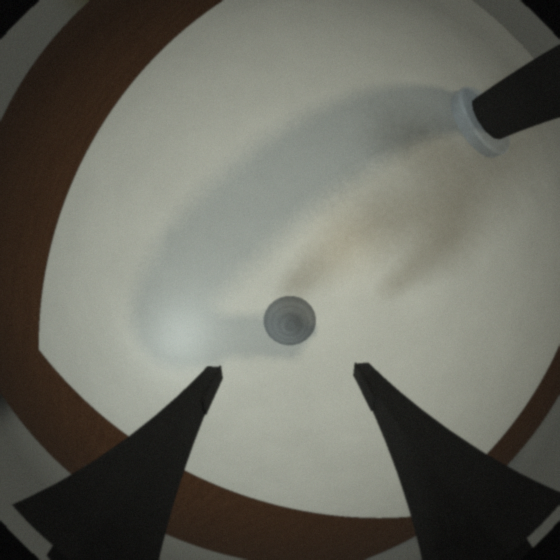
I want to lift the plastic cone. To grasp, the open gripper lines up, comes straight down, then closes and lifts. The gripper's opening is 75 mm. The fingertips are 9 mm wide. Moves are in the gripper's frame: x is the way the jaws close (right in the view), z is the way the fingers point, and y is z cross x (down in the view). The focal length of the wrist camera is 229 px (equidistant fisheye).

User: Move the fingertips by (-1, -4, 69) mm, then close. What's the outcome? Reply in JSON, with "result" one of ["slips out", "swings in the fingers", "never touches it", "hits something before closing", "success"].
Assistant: {"result": "slips out"}
